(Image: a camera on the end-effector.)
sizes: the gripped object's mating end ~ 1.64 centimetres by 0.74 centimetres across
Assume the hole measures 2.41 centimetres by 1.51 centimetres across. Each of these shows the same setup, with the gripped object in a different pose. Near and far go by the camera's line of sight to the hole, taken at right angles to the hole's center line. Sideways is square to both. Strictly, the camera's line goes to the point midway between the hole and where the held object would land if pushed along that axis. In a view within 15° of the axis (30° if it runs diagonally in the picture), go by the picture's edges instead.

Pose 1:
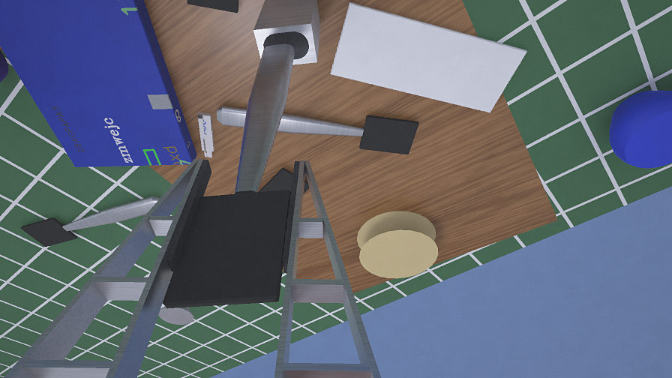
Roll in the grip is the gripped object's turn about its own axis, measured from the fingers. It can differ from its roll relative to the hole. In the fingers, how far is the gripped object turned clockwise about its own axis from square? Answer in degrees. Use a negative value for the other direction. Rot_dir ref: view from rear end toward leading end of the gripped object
-7
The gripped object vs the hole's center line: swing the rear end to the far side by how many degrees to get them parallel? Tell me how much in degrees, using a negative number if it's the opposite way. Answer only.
0
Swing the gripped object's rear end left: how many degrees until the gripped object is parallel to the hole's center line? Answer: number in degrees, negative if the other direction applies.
0
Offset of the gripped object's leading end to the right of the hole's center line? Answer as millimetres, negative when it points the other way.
-3.0
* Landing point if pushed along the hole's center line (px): (280, 45)

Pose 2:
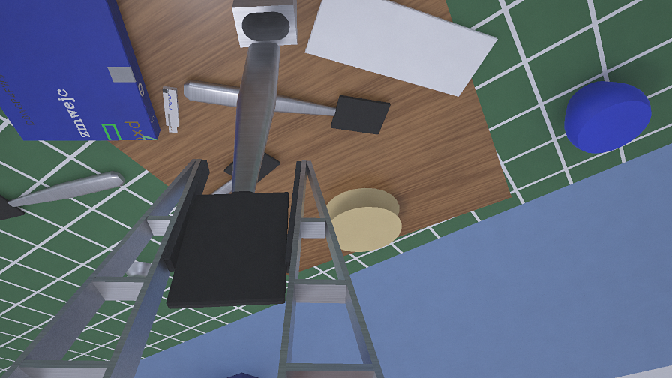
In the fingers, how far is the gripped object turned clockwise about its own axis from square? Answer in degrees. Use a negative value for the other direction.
0
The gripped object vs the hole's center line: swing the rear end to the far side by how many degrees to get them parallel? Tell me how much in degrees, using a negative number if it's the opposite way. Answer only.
4
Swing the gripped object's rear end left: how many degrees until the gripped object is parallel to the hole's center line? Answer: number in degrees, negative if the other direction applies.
-1
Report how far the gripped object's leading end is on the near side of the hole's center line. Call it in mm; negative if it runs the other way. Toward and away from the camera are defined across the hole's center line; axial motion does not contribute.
-8.9
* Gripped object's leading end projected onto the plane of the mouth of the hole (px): (265, 43)

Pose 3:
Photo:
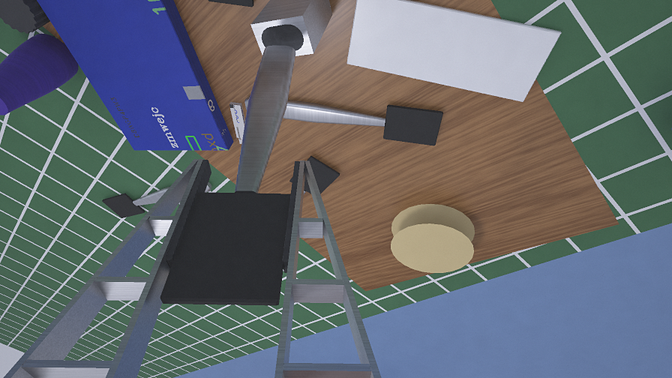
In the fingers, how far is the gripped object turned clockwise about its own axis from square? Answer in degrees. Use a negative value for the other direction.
0
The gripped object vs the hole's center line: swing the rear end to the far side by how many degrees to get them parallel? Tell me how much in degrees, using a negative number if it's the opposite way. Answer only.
8
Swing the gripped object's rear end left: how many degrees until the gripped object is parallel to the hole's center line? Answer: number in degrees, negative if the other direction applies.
7
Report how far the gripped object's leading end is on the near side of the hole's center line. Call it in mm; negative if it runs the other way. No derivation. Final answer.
1.4
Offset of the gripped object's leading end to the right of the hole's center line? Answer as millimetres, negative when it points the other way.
2.0
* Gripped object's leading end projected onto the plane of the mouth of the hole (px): (286, 39)

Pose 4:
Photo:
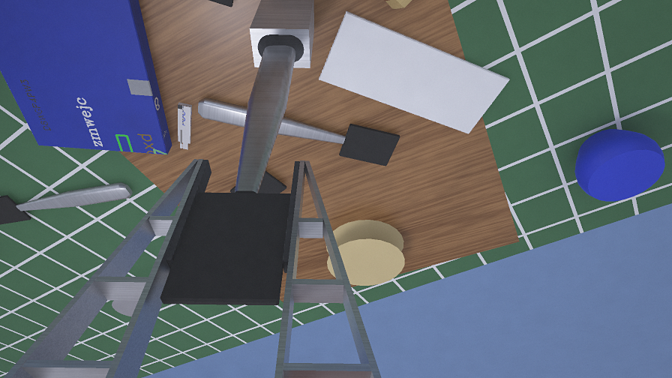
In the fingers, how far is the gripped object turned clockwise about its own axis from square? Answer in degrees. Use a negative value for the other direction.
0
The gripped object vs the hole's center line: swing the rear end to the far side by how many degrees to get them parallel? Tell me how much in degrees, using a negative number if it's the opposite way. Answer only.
0
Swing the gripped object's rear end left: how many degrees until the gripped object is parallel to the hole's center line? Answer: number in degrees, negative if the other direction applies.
0
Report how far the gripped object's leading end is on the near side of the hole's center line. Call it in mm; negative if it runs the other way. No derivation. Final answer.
0.0
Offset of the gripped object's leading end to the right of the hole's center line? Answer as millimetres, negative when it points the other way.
0.0
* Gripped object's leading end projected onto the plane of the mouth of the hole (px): (280, 48)

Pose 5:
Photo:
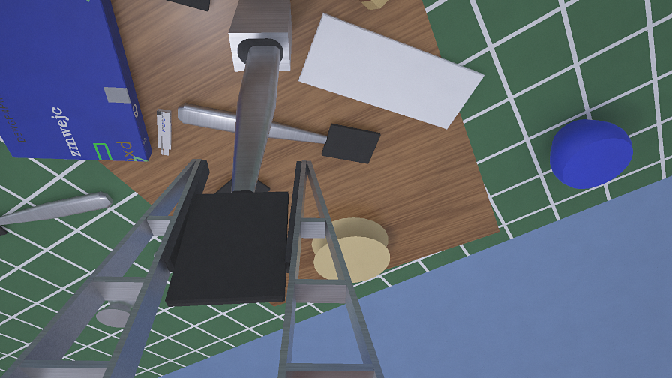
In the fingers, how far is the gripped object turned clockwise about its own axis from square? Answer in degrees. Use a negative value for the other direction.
0
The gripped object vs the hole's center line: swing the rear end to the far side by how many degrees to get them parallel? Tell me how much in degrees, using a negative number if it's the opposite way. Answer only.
0
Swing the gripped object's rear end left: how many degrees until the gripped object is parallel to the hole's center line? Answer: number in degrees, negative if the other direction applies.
0
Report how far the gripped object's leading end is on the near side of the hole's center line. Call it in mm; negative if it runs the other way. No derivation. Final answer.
2.5
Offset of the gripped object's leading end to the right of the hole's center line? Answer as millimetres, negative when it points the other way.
2.1
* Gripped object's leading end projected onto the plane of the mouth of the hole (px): (265, 49)

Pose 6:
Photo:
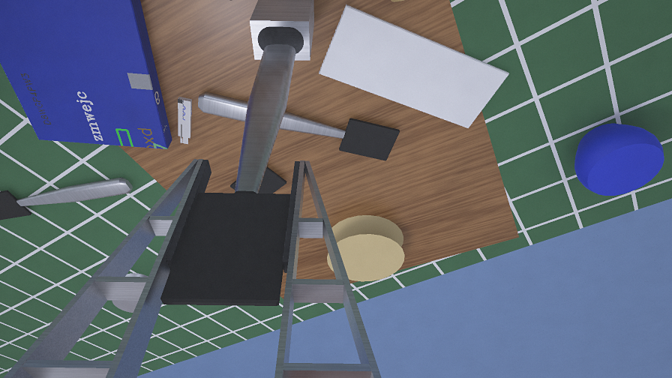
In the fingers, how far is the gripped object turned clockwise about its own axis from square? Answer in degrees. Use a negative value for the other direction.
0
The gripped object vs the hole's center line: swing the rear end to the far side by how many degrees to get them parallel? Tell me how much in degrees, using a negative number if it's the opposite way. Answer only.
0
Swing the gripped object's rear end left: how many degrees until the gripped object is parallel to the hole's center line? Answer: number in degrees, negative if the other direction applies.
0
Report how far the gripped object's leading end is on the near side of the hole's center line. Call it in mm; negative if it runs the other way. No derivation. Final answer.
-2.0
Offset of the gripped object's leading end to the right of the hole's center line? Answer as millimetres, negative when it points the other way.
0.8
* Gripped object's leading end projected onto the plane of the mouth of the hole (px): (281, 45)

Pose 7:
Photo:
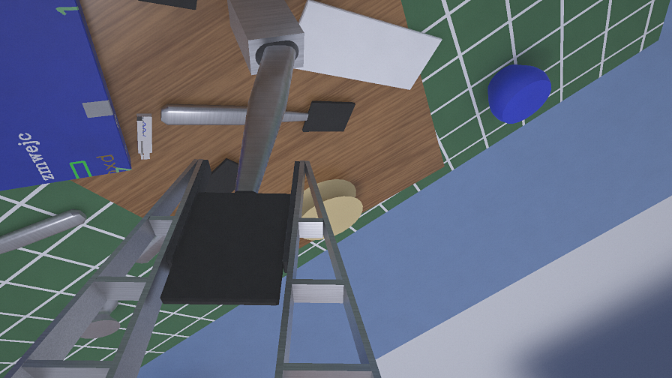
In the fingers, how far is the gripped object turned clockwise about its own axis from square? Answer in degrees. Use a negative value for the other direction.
0
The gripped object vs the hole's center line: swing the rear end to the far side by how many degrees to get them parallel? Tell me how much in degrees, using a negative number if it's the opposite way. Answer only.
17
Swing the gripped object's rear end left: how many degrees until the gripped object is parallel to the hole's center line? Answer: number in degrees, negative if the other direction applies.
-17
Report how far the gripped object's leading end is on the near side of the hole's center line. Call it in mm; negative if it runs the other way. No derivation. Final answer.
4.6
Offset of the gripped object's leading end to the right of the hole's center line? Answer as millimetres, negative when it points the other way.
2.8
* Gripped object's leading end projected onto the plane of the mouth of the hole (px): (278, 45)

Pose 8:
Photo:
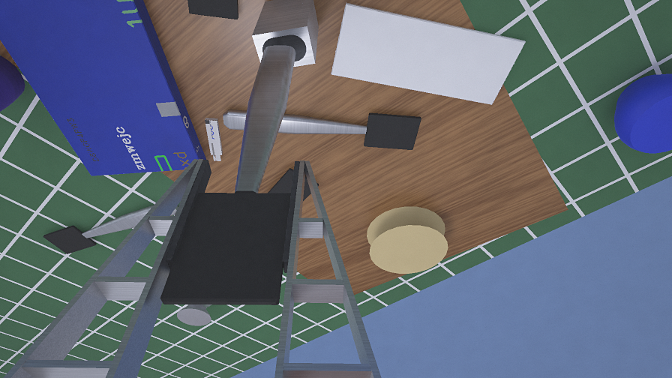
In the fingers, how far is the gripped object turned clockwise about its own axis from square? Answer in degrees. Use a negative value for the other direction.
-1
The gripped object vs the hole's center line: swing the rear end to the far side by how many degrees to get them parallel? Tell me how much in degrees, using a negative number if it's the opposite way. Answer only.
0
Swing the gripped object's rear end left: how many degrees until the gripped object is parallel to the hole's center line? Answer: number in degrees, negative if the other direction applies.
0
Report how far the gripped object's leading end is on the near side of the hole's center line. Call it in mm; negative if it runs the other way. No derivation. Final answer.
3.7
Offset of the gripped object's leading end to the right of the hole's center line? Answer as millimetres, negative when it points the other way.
-1.9
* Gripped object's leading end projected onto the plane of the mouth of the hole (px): (282, 42)
